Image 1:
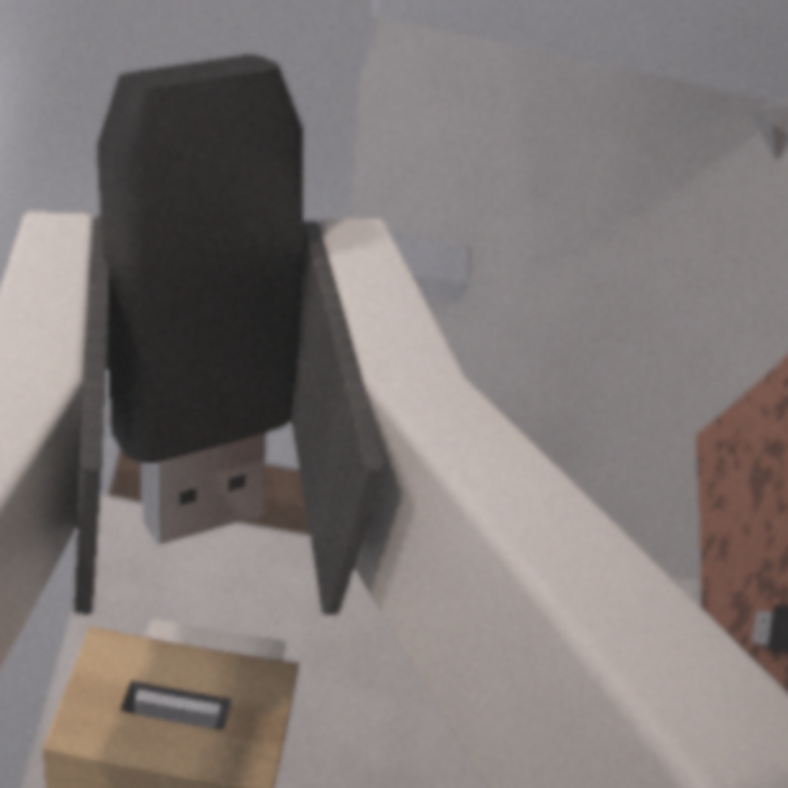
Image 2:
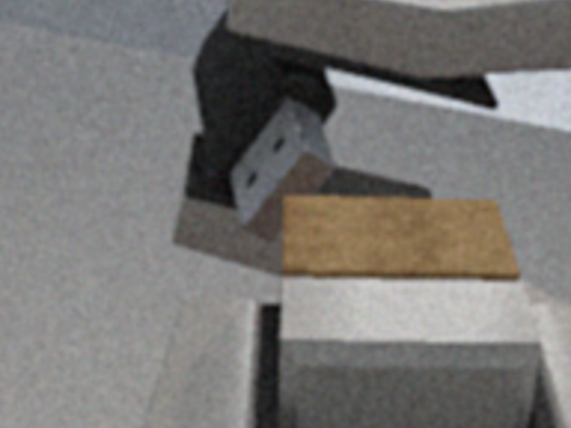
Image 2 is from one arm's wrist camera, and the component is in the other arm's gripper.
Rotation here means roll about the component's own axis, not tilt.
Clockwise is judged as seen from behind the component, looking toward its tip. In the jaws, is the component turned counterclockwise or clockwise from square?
Counterclockwise
